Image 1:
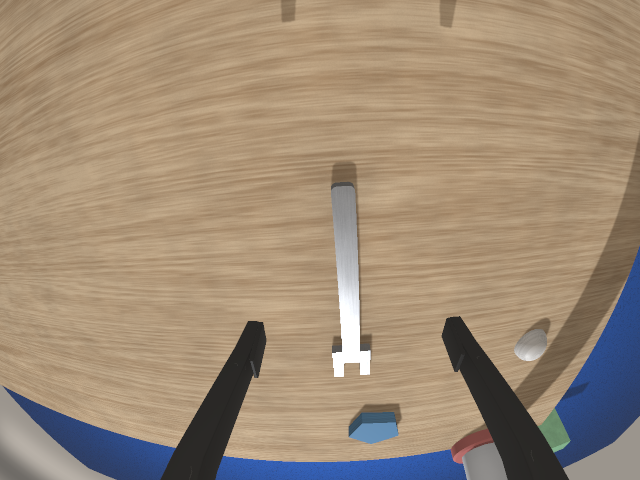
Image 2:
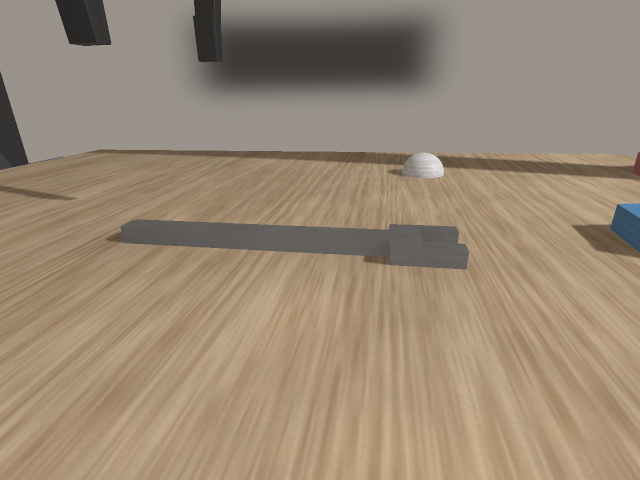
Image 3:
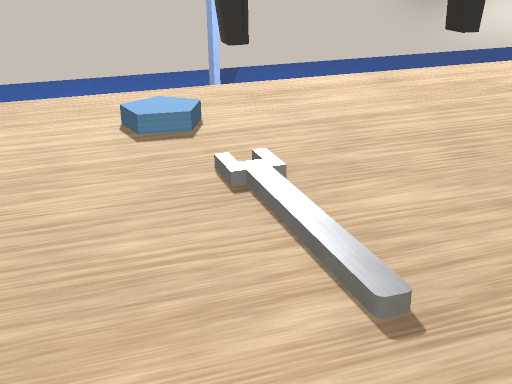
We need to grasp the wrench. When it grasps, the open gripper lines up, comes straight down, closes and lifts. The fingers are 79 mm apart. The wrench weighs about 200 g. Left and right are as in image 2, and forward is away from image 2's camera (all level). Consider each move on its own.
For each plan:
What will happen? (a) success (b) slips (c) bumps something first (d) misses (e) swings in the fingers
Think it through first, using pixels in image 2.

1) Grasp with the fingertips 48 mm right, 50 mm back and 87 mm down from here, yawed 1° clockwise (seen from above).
Open fingertips: [224, 328] and [297, 239]
Their height above the table: 4 mm
Way in: a finger hits the wrench at [307, 233].
Answer: c

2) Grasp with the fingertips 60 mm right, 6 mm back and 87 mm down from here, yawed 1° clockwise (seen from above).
Open fingertips: [275, 269] and [320, 213]
Their height above the table: 4 mm
Way in: clear.
The fingers overlap it by 5 mm from their tips.
Width at the pads: 15 mm
Once gripped, the pads press on it head-on.
Weight: about 200 g
Center of mass: [297, 238], 1 mm horizontally from the middle of where it's gripped
The pads can hold that.
Answer: a

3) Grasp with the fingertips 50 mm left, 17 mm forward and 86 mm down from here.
Open fingertips: [57, 248] and [157, 203]
Their height above the table: 6 mm
Way in: clear.
Between the pads: nothing. They close 8 mm to the side of it.
Answer: d

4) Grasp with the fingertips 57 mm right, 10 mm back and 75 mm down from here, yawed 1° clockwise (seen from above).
Open fingertips: [266, 246] and [315, 196]
Their height above the table: 16 mm
Way in: clear.
Between the pads: nothing. They close 8 mm short of it.
Answer: d

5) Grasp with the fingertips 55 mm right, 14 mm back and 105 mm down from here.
Open fingertips: [267, 313] and [311, 244]
Their height above the table: -13 mm
Way in: a finger hits the table at [303, 223].
Answer: c

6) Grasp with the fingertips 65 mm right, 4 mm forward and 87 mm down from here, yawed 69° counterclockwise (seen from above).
Open fingertips: [258, 217] and [376, 243]
Their height above the table: 4 mm
Way in: a finger hits the wrench at [372, 238].
Answer: c
